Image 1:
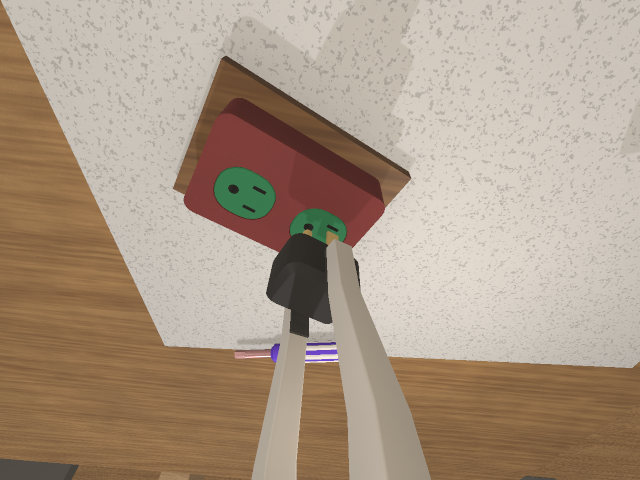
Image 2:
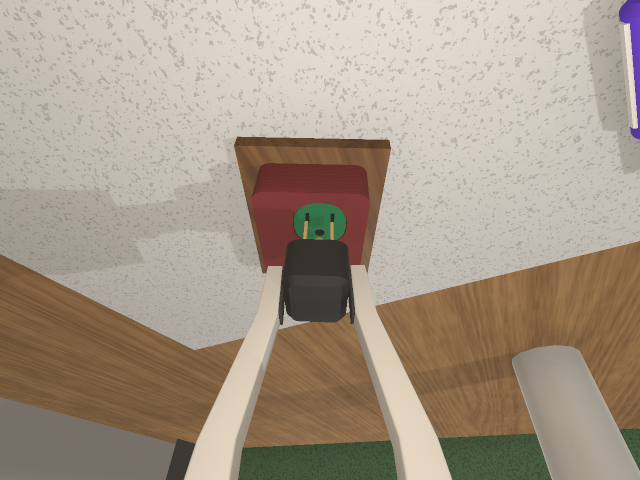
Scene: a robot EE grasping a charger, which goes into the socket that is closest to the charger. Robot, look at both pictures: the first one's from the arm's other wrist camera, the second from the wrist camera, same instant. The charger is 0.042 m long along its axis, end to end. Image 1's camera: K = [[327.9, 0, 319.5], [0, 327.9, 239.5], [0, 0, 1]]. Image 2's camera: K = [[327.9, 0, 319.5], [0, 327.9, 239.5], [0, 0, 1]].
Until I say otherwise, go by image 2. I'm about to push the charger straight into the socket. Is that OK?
Yes. It's lined up and straight, so slide it straight in.
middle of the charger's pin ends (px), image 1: (317, 237)
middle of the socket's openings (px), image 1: (318, 232)
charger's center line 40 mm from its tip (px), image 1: (313, 296)
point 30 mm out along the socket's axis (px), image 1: (315, 271)
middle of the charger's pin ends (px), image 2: (319, 232)
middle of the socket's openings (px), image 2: (319, 224)
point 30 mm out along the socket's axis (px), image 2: (317, 271)
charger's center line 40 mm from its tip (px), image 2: (315, 300)
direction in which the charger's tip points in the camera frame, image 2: [0.04, -0.75, 0.66]
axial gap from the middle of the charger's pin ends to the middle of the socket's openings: 5.0 mm
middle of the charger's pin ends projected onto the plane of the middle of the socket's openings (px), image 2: (319, 225)
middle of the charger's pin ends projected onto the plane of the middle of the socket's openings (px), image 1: (317, 231)
